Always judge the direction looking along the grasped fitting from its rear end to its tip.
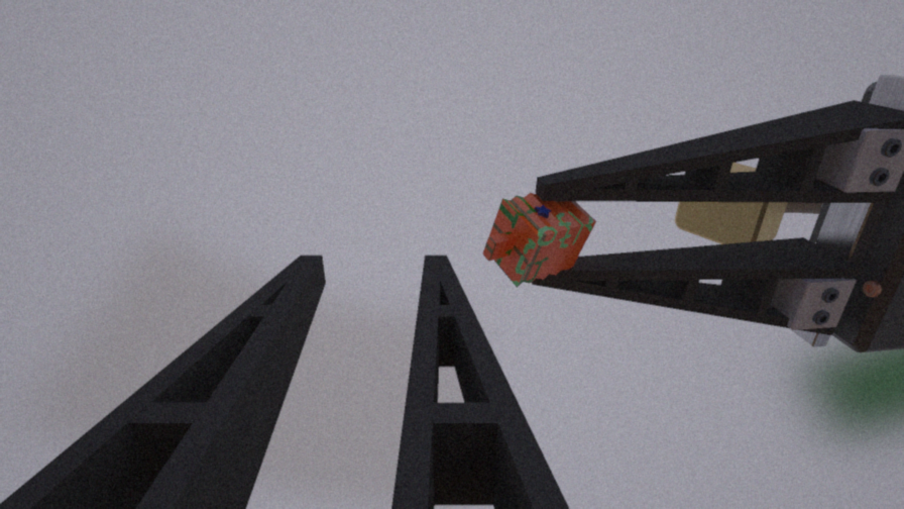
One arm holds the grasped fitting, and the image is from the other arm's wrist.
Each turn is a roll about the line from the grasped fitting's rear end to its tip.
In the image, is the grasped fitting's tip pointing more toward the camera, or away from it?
toward

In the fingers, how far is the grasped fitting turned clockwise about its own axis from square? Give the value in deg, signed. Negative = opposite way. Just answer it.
-19.4

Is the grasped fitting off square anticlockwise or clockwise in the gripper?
anticlockwise
